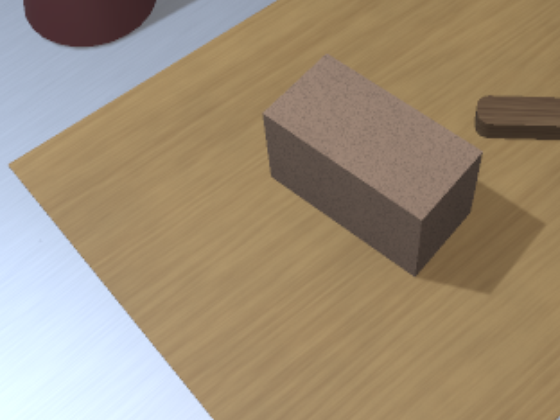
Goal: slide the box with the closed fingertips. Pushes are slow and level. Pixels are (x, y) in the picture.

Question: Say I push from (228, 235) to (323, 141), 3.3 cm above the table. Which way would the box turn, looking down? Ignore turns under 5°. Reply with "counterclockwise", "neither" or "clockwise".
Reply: clockwise
